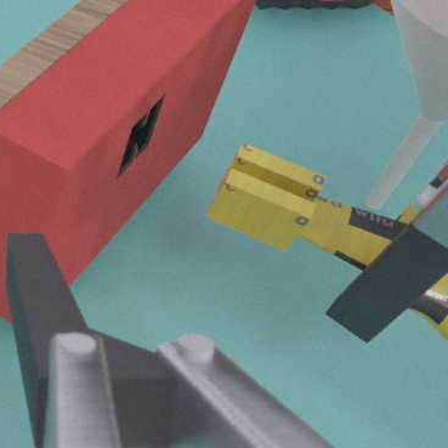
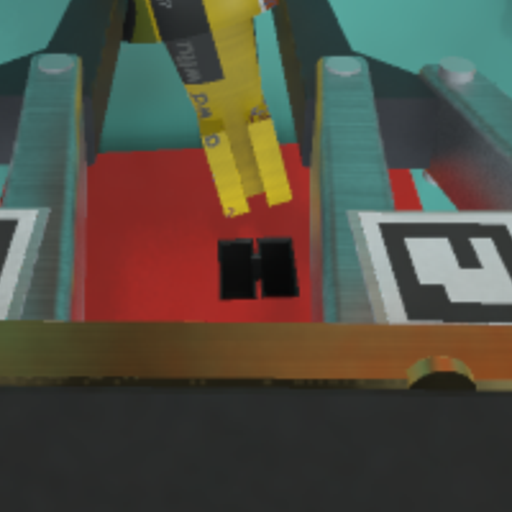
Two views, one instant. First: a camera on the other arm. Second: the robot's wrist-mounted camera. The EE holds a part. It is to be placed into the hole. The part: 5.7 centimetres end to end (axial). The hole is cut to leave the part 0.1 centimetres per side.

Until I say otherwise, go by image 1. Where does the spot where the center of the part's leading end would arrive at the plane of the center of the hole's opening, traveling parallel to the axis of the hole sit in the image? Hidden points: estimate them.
[140, 138]

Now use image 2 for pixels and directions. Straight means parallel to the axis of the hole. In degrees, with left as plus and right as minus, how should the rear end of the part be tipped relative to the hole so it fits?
-11°

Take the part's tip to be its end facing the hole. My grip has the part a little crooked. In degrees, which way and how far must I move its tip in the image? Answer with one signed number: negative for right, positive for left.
11°

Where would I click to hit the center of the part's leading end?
[253, 188]

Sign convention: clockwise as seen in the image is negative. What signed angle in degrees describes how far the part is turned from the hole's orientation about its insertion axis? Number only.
7

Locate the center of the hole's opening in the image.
[257, 267]

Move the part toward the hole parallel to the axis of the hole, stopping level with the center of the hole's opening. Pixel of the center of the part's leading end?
[256, 265]

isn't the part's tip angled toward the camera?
yes

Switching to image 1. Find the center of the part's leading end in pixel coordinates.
[223, 180]

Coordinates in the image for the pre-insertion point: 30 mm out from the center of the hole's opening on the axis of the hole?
[252, 192]

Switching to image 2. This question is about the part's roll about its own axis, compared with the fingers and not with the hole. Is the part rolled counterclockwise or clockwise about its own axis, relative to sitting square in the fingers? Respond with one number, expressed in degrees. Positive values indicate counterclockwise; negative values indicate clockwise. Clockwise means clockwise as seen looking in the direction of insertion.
+7

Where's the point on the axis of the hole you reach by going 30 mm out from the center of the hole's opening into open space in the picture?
[253, 163]

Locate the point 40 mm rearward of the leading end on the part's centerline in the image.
[206, 20]

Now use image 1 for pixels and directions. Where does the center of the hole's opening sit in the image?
[140, 137]

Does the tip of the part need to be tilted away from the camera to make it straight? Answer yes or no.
yes

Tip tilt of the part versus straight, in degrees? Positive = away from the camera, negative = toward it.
-11°
